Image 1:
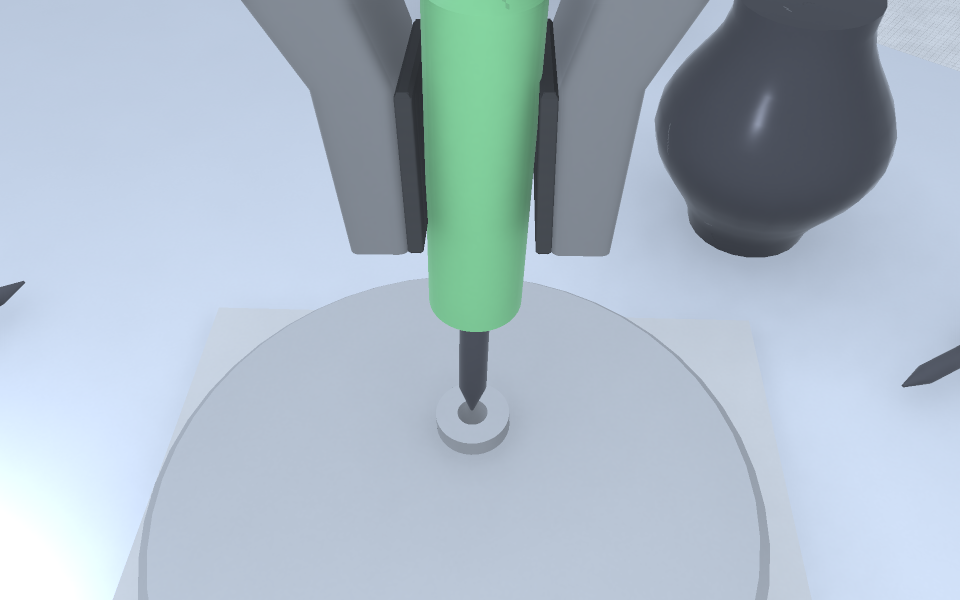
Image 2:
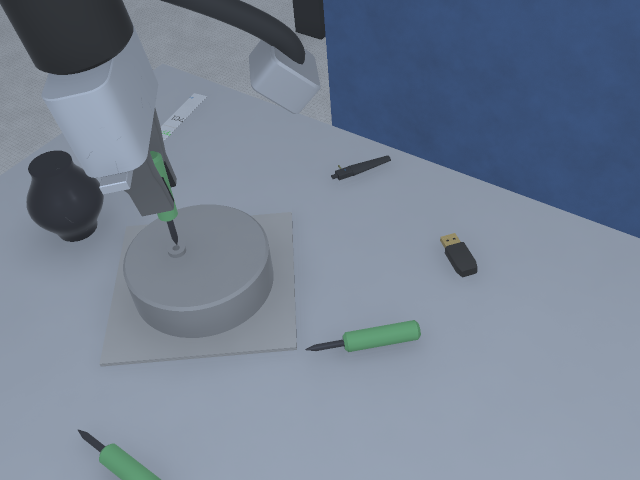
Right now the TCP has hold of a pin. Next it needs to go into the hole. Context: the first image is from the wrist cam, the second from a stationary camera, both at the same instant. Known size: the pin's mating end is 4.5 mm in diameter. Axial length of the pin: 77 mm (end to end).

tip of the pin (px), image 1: (471, 408)
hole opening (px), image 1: (472, 412)
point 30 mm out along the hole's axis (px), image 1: (466, 294)
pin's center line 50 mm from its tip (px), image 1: (479, 175)
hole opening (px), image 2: (176, 247)
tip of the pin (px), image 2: (177, 244)
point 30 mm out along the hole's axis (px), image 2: (166, 216)
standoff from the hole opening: 2.7 mm
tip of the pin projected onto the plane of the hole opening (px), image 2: (177, 247)
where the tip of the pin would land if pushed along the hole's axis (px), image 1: (472, 418)
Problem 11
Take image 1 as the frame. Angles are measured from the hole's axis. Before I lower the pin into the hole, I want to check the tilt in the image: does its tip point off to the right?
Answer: No
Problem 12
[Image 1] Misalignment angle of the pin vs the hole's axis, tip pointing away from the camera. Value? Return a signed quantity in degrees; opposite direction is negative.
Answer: 0
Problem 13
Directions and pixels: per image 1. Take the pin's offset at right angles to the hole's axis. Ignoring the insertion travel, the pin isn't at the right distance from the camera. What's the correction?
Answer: Move it farther from the camera.
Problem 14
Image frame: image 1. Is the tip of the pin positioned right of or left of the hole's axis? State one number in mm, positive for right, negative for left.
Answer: -0.1
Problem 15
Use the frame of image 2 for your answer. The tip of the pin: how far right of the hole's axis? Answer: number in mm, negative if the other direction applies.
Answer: 1.2
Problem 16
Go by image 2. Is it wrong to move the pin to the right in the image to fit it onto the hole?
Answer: Yes
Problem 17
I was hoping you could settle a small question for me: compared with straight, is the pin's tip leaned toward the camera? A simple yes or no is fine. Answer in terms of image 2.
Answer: Yes
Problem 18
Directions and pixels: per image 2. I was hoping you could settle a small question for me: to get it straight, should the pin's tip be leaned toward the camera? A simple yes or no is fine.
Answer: No
